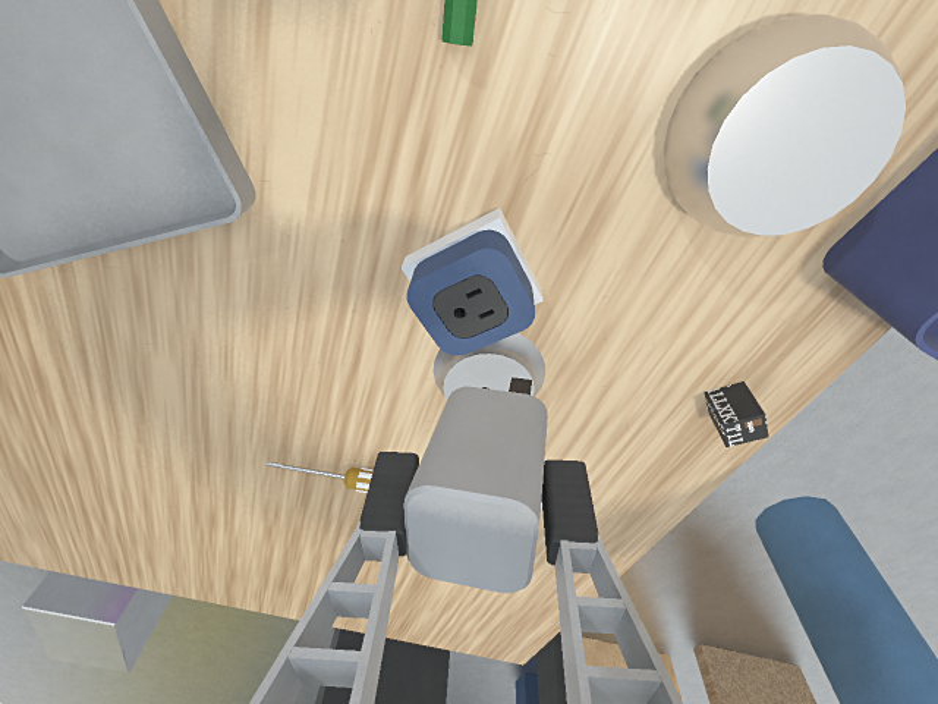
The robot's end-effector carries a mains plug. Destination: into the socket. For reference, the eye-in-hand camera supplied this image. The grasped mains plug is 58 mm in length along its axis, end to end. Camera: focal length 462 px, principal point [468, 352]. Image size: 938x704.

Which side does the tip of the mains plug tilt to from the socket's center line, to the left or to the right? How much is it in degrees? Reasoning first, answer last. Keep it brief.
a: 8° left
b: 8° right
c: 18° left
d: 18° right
Tip at [503, 395]
50 mm back along its center line: [474, 516]
If it were straight, that would be at [505, 543]
The difference has a component of 32.5 px to the left
At about 4.48 px/mm, that's 32.5 / 4.48 = 7.3 mm
Its back end leans asin(7.3 / 50) = 8° that way, so its tip points to the right
=> b

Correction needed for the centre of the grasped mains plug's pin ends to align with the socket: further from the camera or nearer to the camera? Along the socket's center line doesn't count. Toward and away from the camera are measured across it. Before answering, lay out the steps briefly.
Tip at [503, 395], socket at [470, 308]
Gap along the axis ≈ 79.1 mm
Pushed straight in, it lands at [502, 277]
Its miss has a component of 32.3 px nearer to the camera
Scale that way ≈ 1.9 px/mm
Offset = 32.3 / 1.9 = 17.0 mm
=> further

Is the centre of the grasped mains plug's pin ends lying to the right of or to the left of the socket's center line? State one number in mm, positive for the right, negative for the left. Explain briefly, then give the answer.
Tip at [503, 395], socket at [470, 308]
Gap along the axis ≈ 79.1 mm
Pushed straight in, it lands at [502, 277]
Its miss has a component of 30.3 px to the right
Scale that way ≈ 2.16 px/mm
Offset = 30.3 / 2.16 = 14.0 mm
=> 14.0

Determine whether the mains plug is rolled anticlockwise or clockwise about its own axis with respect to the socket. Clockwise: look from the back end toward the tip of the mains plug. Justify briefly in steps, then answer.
Across its tip, its midline runs from [478, 391] to [530, 398]
Matched to the socket, that would run from [481, 403] to [527, 387]
So it's rolled about 30° clockwise
=> clockwise

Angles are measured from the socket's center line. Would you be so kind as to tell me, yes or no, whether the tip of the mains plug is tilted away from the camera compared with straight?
Yes

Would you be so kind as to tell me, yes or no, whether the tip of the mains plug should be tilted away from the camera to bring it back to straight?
No

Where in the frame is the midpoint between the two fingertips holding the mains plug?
[480, 468]
